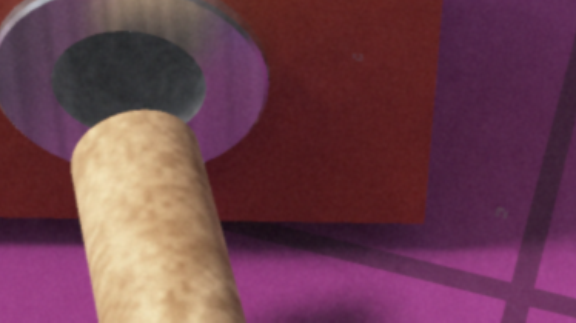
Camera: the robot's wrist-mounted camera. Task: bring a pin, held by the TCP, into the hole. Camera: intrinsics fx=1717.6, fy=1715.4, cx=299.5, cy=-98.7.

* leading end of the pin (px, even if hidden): (133, 147)
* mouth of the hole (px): (128, 85)
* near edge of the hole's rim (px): (135, 31)
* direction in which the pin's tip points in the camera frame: [-0.23, -0.57, 0.79]
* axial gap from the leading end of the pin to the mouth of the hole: 6 mm
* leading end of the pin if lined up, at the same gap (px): (122, 137)
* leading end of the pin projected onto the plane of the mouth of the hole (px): (139, 95)
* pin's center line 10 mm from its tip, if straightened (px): (122, 235)
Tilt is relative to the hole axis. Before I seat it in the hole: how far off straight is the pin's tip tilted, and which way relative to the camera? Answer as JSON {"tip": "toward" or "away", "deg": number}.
{"tip": "away", "deg": 7}
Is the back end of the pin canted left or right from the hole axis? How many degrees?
13 degrees right
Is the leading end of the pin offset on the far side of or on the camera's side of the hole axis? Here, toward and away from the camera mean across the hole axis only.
far side
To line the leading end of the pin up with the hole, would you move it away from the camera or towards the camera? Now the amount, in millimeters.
1 mm towards
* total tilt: 15 degrees
